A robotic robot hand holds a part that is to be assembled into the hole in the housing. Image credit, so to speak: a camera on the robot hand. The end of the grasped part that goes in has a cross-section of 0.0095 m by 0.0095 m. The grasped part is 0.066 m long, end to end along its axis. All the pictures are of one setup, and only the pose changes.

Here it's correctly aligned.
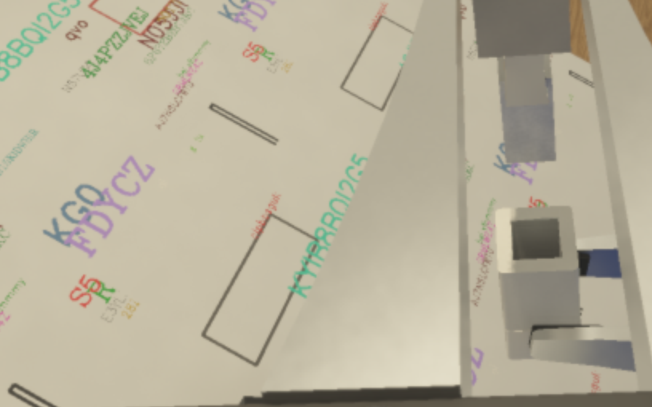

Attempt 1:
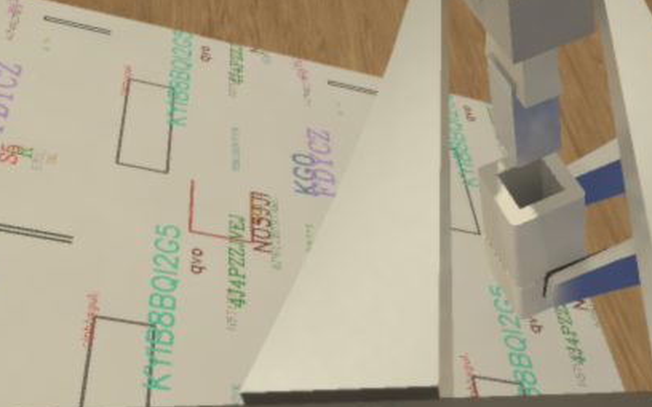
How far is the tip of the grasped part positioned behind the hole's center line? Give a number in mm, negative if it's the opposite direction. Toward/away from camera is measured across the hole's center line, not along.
-0.1

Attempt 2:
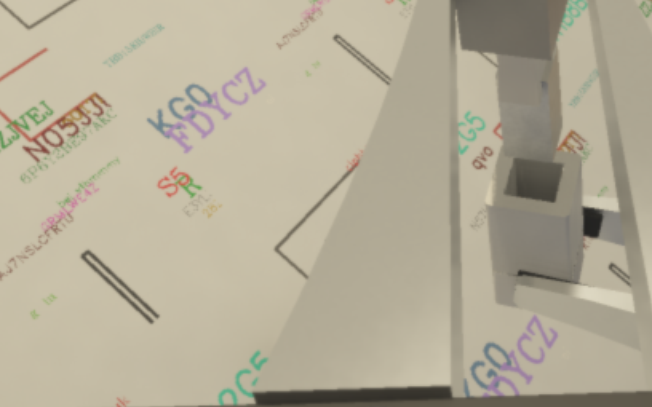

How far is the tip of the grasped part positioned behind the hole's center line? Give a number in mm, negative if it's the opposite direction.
2.0

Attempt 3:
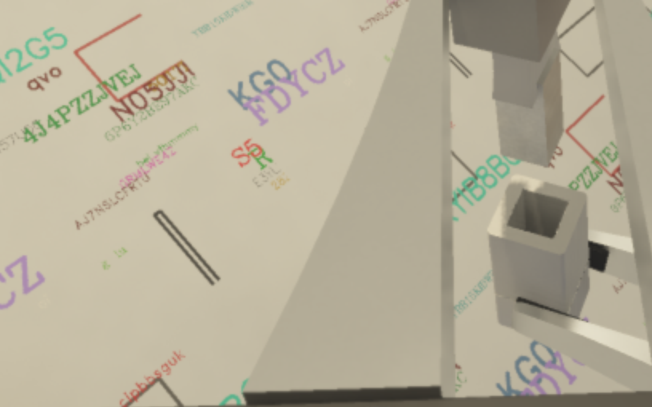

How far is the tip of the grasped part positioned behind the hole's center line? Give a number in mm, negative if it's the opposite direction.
-0.2

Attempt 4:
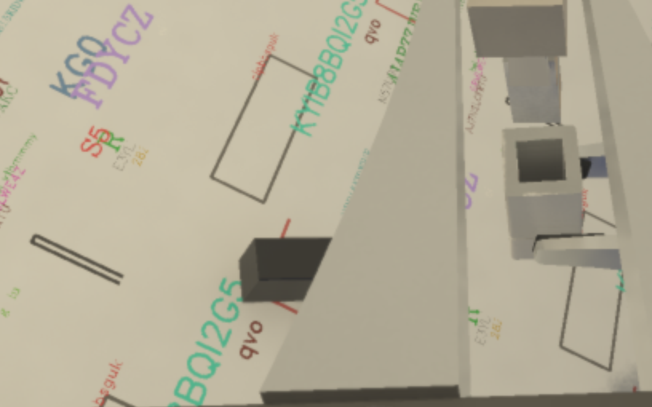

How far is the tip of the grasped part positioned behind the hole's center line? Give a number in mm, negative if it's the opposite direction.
1.5

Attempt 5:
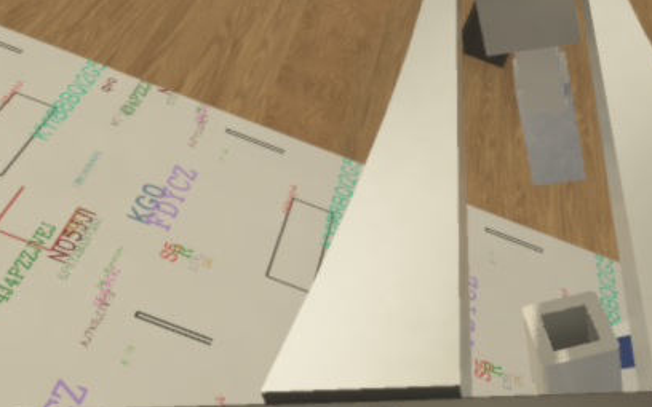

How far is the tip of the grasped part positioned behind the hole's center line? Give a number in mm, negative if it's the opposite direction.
-3.6

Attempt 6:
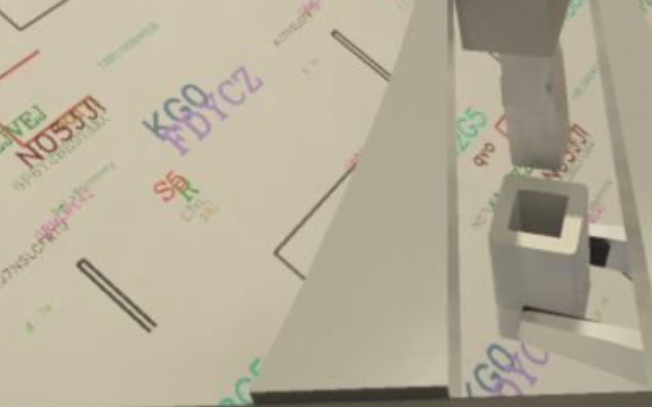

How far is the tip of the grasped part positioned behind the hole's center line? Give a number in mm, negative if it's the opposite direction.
8.9

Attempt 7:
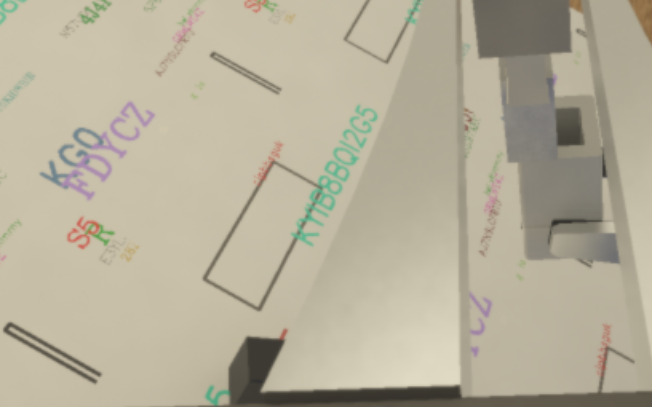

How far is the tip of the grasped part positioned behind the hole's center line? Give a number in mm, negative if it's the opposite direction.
-6.0
